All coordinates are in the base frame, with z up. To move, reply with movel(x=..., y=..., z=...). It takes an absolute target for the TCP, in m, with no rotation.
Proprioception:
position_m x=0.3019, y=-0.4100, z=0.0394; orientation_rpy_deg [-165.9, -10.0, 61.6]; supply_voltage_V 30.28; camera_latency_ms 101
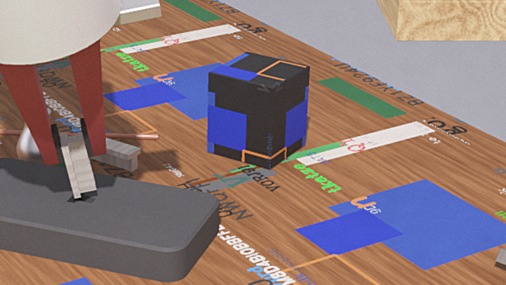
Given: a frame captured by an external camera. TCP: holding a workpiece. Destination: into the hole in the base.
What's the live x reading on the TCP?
0.3019 m
